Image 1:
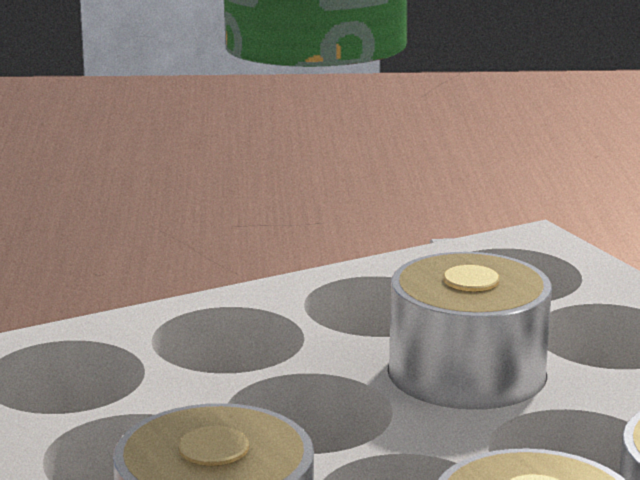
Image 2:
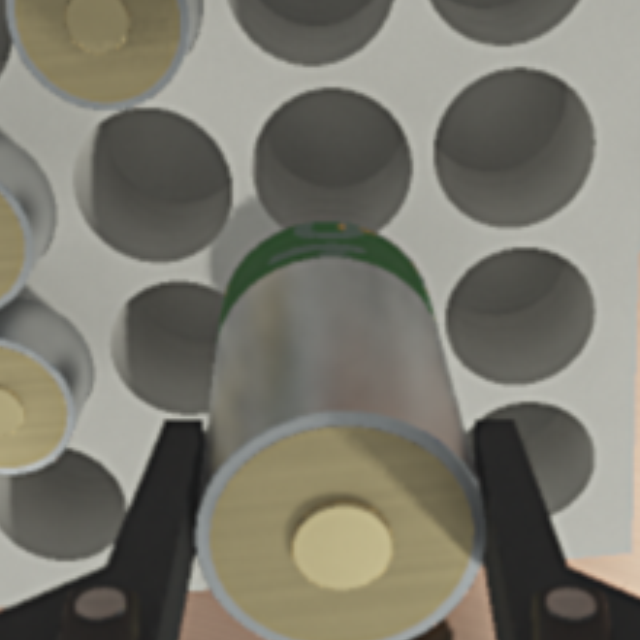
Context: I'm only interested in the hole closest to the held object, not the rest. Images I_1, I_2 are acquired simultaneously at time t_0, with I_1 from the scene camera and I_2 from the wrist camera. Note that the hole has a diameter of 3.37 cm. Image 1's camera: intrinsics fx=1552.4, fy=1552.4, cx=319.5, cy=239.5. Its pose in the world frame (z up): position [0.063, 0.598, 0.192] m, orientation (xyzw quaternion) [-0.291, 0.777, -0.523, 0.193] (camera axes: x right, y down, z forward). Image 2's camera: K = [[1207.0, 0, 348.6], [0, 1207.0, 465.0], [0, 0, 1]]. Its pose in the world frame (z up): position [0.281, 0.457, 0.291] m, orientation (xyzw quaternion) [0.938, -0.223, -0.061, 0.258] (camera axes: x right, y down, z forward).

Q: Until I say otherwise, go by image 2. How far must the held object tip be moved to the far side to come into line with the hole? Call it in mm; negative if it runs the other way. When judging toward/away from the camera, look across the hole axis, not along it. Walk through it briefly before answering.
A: Image 2: tip at (326, 321), hole at (332, 169)
Image 1: tip at (315, 46), hole at (308, 411)
Let g be the gap along the axis, d the offset away from image 2's camera, and s the offset to the right in image 2
s ≈ 0.1 mm
In image 2 it looks 23.1 mm out along the axis: 0.29 g + 0.96 d = 23.1
In image 1 it looks 66.1 mm out along the axis: 0.88 g + 0.16 d + 0.45 s = 66.1
Solving: g = 74.8 mm, d = 1.5 mm
=> -1.5

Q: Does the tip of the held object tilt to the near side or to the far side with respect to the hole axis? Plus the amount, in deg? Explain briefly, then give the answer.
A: If it were straight, the held object would be seen about 24° from end-on
It's seen about 24° from end-on
Its back end leans 24 - 24 = 0°
=> 0°

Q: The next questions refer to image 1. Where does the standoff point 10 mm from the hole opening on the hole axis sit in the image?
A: (308, 367)

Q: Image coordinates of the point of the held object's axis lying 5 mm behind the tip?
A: (315, 19)

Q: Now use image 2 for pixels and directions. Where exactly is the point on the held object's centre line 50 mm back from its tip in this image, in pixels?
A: (338, 490)

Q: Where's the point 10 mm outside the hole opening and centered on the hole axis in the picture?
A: (331, 184)

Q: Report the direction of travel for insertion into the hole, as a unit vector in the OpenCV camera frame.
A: [0.00, -0.51, 0.86]

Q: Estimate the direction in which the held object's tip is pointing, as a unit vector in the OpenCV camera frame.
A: [-0.04, -0.51, 0.86]

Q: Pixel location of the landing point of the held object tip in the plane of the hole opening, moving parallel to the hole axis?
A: (332, 175)

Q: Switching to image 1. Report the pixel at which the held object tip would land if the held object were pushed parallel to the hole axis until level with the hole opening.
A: (314, 410)
